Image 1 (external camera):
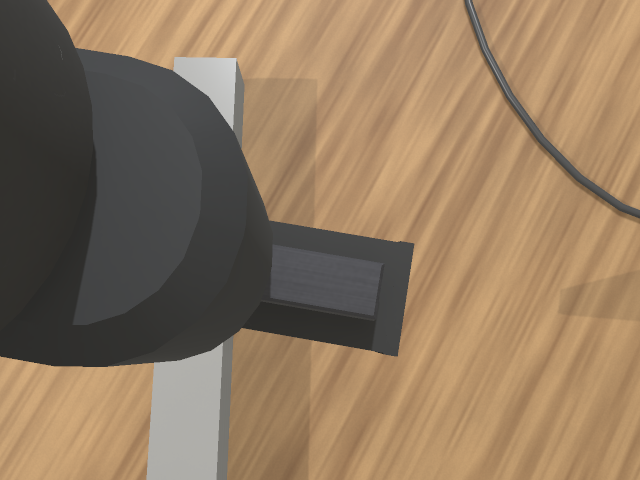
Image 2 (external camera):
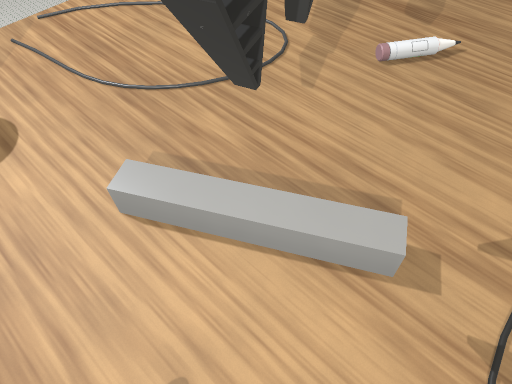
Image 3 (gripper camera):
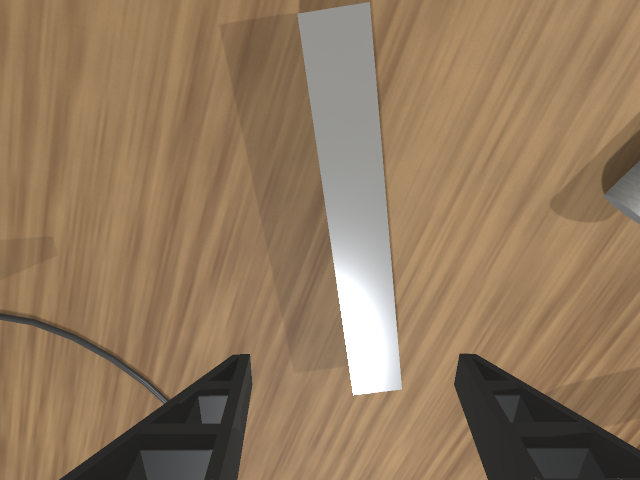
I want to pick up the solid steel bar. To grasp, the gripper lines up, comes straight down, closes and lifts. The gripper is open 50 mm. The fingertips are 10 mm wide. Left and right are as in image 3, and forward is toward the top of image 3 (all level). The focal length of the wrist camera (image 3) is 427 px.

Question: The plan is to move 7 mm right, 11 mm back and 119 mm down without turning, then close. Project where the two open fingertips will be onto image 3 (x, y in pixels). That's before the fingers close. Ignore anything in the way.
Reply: (297, 225) and (395, 225)

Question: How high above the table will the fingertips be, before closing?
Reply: 13 mm

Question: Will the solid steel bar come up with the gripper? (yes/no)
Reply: yes
